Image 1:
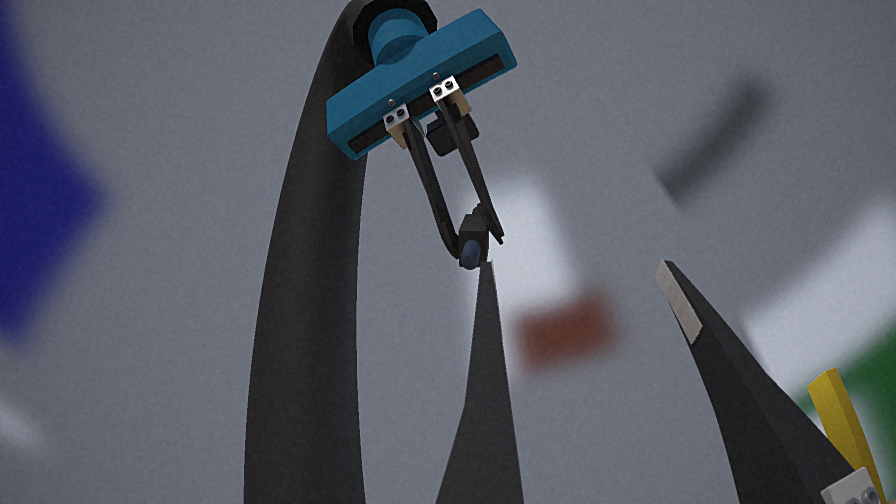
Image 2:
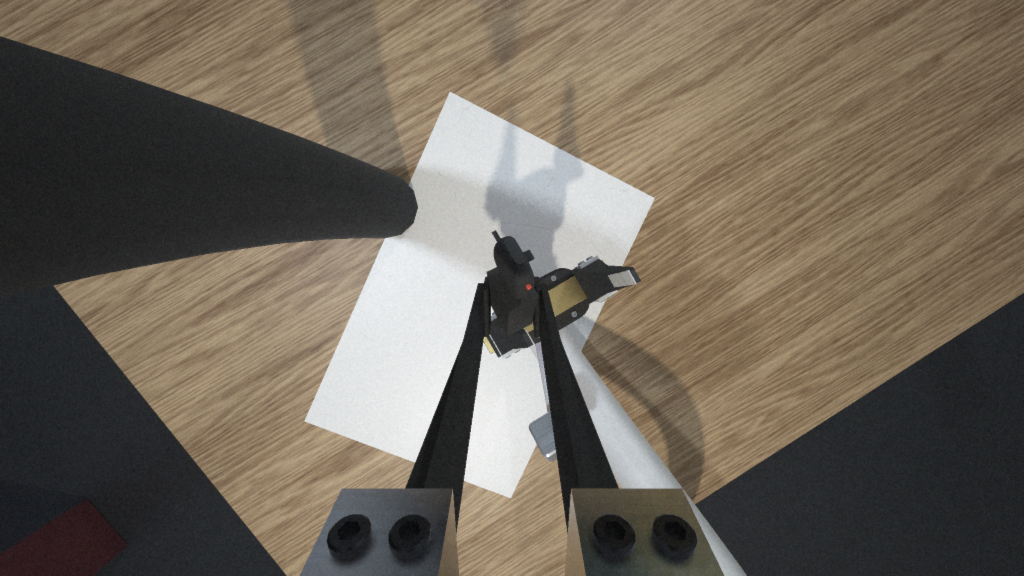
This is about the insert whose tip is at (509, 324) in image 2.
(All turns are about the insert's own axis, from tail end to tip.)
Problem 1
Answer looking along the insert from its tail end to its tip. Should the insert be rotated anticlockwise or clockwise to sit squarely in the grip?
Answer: clockwise
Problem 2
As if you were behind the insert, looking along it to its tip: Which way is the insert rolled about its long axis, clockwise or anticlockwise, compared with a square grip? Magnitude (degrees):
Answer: anticlockwise, 28°
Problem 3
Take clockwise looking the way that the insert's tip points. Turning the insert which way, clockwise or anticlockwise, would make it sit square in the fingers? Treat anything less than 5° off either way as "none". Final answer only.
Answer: clockwise
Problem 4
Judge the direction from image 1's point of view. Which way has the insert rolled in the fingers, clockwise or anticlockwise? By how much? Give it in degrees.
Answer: clockwise, 28°
